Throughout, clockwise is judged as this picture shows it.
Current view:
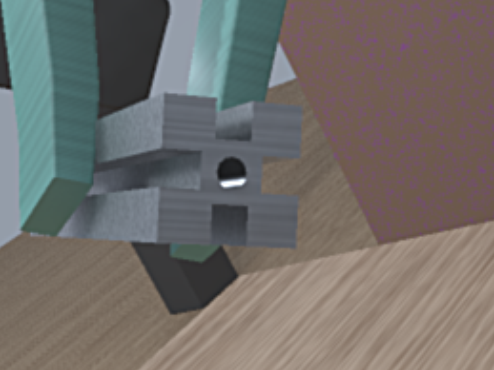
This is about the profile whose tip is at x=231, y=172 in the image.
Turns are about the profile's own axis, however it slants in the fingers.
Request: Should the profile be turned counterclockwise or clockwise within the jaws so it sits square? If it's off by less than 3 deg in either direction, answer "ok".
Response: clockwise
